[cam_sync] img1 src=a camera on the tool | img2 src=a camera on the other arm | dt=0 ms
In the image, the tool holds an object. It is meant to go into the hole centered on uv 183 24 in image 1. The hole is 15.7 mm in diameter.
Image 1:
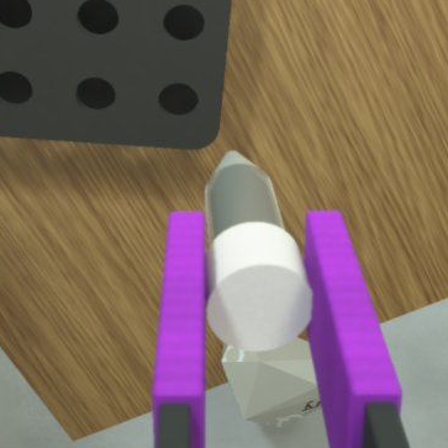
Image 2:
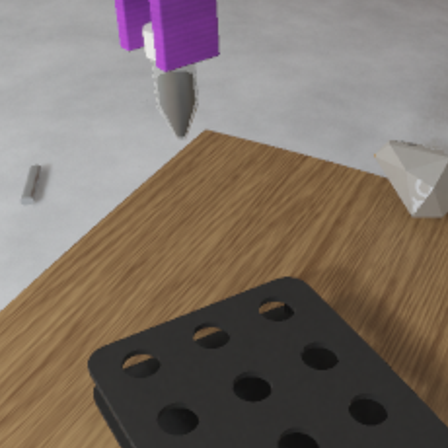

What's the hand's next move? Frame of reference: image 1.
Tilt the object's back end 4° left, pivoting on its tip. Move the object 14.2 mm left and 1.7 mm to the far side. Then push it straight in.
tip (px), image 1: [232, 157]
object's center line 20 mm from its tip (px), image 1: [243, 217]
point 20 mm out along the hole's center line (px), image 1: [181, 46]
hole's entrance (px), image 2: [211, 335]
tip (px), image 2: [181, 137]
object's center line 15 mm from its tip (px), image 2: [177, 98]
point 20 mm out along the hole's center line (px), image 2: [211, 298]
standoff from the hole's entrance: 85.6 mm
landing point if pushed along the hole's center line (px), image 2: [189, 317]
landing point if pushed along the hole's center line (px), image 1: [222, 20]
